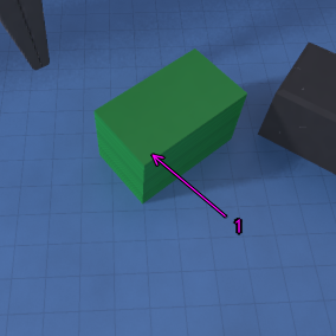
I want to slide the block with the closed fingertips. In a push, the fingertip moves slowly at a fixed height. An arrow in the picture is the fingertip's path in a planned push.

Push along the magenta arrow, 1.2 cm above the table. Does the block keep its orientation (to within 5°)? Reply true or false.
false
